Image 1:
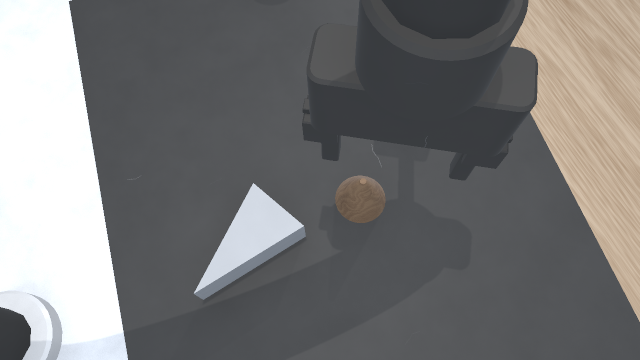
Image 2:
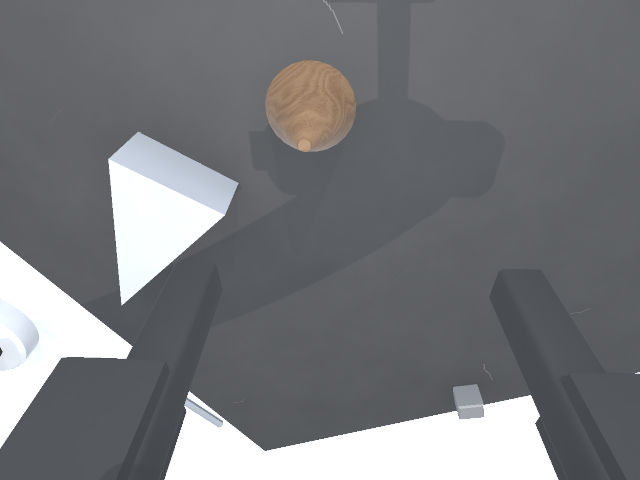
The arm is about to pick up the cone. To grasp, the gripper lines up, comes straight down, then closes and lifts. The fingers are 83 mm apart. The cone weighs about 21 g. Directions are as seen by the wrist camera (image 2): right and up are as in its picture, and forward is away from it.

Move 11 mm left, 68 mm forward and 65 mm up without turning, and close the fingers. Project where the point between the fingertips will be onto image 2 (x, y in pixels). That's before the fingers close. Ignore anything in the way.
(320, 131)

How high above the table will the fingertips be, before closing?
31 mm

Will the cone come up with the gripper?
Yes.
